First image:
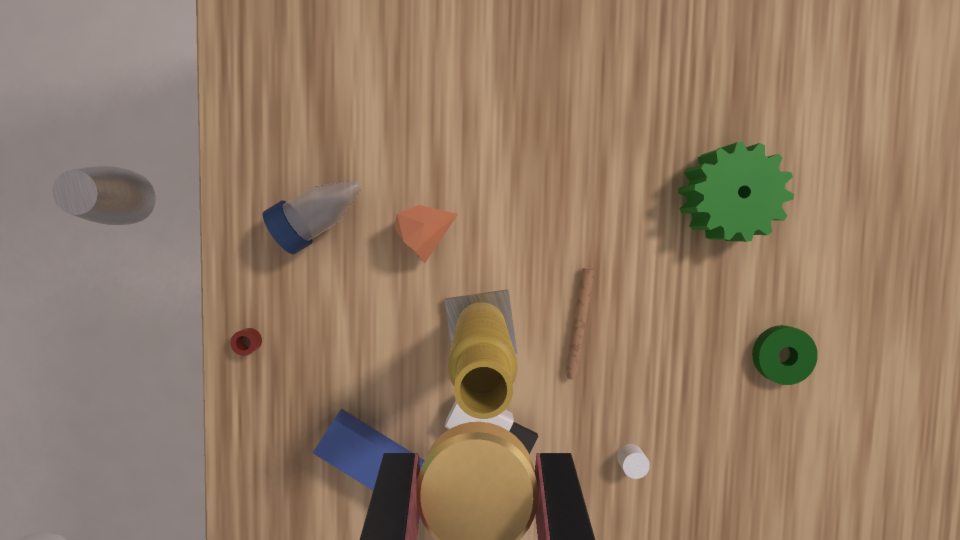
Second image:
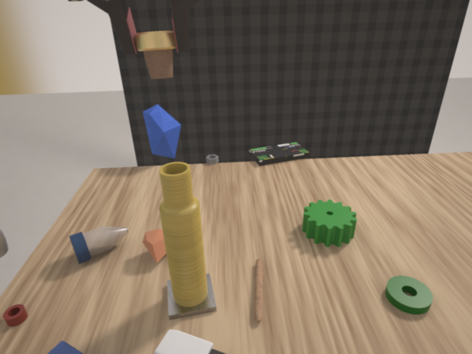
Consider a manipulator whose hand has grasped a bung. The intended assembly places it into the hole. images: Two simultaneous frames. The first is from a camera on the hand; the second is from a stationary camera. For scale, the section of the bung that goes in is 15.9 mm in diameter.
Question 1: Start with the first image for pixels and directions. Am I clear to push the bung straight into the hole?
Not yet. Swing the bung's back end 6 degrees to the far side, pivoting on its tip. Shift the bung 1.3 mm right and 4.2 mm to the far side. Then push it straight in.
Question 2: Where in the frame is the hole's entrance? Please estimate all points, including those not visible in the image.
(483,390)
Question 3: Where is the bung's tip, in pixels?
(480,452)
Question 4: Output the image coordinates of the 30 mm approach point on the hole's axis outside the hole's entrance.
(484,424)
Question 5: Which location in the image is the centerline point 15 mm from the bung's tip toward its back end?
(478,477)
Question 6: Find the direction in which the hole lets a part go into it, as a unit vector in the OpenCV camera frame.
[0.00, -0.07, 1.00]
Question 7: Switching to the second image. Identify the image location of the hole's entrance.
(174,168)
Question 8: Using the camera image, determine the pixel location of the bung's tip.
(161,77)
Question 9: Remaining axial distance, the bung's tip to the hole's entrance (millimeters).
57.0 mm
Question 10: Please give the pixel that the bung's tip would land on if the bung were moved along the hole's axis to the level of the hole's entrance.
(173,165)
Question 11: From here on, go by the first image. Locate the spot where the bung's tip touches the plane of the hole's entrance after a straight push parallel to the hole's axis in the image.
(479,378)
